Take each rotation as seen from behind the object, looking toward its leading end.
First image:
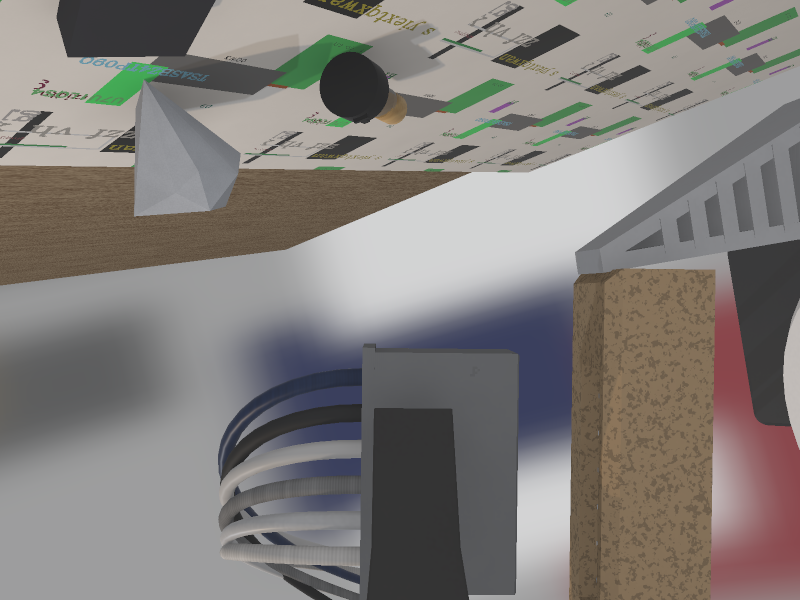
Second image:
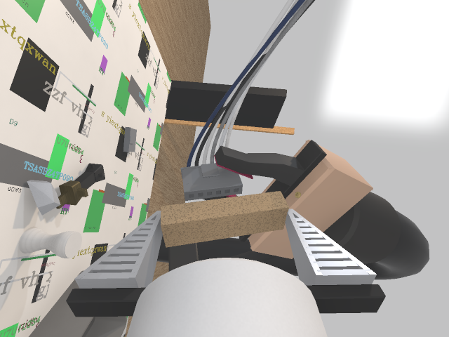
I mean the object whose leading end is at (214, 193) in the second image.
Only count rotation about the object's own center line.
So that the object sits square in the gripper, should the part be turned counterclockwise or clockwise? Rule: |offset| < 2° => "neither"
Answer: Counterclockwise
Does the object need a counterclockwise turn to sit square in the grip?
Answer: Yes
